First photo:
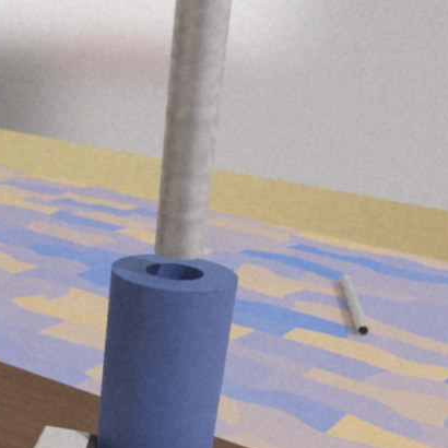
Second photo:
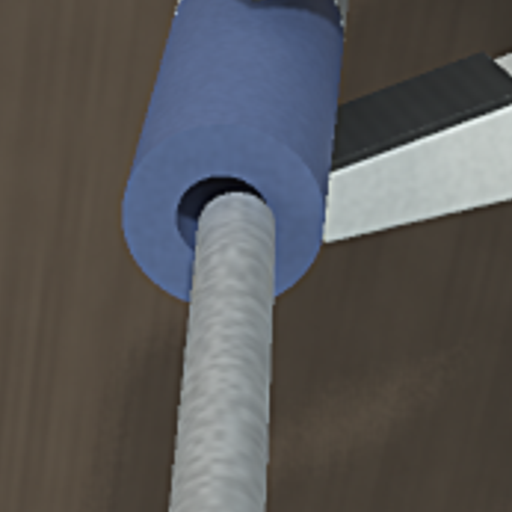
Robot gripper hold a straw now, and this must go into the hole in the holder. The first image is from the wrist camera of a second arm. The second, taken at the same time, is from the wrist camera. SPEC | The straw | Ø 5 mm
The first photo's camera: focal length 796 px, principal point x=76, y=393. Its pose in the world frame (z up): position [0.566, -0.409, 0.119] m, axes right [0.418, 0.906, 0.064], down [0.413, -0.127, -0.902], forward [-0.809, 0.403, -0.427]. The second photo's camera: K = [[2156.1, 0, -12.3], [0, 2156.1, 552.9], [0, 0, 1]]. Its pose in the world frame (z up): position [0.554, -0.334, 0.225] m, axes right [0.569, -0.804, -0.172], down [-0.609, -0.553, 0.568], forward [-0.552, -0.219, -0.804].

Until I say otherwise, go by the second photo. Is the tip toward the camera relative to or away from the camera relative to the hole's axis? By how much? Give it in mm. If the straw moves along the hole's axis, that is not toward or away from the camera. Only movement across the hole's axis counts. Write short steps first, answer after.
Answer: The second photo: tip at x=236, y=227, hole at x=222, y=218
The first photo: tip at x=178, y=252, hole at x=174, y=271
Let g be the gap along the axis, d the offset away from the second photo's camera, and s the offset to the right in the second photo
s ≈ 1.0 mm
In the second photo it looks 0.4 mm out along the axis: 0.44 g + 0.9 d - 0.01 s = 0.4
In the first photo it looks 1.9 mm out along the axis: 0.96 g + 0.13 d - 0.24 s = 1.9
Solving: g = 2.3 mm, d = -0.7 mm
Answer: 0.7 mm toward
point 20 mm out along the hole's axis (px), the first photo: x=199, y=65
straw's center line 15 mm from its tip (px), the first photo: x=193, y=96
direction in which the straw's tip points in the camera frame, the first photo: [-0.04, 0.89, 0.46]
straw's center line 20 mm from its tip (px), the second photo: x=225, y=387
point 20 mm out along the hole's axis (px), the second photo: x=193, y=371
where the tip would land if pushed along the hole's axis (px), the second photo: x=239, y=211
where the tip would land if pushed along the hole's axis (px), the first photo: x=175, y=275
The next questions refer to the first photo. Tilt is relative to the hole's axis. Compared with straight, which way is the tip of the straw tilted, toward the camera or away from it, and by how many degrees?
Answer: Away from the camera, 2°
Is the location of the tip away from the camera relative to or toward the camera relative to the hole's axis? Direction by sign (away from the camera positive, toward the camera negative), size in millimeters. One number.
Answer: -1.2
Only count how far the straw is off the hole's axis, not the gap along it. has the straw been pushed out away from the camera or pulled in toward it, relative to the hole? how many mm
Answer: pulled in toward the camera, 1.2 mm
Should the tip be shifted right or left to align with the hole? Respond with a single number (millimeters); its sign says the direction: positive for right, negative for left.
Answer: -0.2
